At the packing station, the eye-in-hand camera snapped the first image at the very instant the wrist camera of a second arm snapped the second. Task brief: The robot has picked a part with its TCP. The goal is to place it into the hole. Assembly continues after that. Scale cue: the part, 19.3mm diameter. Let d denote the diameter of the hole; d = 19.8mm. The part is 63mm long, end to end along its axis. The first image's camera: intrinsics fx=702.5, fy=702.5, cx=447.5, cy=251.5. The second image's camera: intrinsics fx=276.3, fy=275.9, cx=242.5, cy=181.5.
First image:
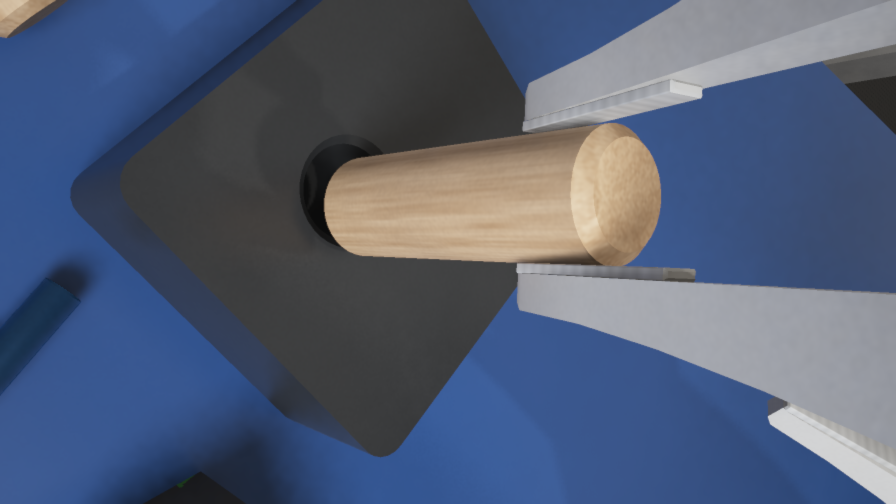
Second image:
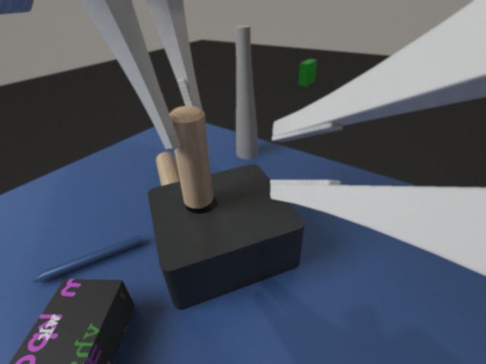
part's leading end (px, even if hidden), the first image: x=361, y=207
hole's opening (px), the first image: x=351, y=191
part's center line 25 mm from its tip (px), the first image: x=443, y=203
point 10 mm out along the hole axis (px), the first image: x=378, y=188
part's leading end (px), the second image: x=198, y=200
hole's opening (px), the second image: x=202, y=202
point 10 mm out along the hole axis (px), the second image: x=200, y=190
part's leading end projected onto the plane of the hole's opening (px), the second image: x=199, y=205
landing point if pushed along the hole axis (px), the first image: x=350, y=207

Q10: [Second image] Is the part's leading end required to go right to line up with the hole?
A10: yes

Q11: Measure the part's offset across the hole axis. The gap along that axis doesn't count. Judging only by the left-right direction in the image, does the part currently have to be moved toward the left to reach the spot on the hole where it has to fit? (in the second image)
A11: No

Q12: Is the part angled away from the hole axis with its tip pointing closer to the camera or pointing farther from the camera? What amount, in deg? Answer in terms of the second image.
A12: 2 deg farther

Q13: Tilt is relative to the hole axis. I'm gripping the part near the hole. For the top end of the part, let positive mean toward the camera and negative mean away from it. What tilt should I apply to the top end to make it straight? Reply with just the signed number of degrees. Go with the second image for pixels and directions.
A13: -2

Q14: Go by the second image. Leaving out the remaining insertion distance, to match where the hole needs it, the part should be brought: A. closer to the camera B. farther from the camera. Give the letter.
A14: B

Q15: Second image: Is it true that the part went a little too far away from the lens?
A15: No
